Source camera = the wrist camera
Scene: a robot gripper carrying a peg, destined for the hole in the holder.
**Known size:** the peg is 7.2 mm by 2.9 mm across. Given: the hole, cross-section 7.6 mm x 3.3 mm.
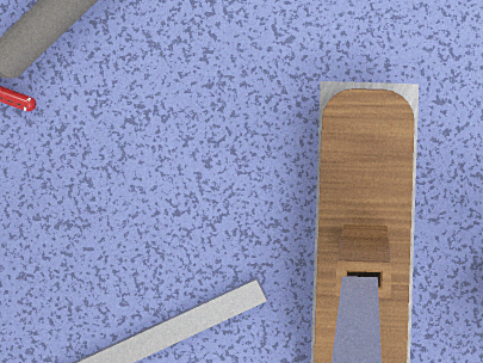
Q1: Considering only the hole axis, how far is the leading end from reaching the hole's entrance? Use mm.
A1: Hard to tell when looking along the axis: probably 0 to 18 mm. A look from the side would settle it.
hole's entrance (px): (363, 279)
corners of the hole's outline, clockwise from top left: (346, 271), (380, 272), (380, 287), (346, 286)
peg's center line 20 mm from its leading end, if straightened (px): (358, 314)
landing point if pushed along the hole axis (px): (360, 265)
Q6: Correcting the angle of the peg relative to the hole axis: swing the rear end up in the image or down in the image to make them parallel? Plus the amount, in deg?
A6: 0 degrees
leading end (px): (359, 283)
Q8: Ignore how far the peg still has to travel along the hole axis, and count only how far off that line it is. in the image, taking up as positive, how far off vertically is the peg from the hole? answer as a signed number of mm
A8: +3.1 mm
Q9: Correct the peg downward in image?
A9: Yes
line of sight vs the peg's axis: 15 degrees
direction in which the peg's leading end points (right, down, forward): [0.00, 0.01, 1.00]
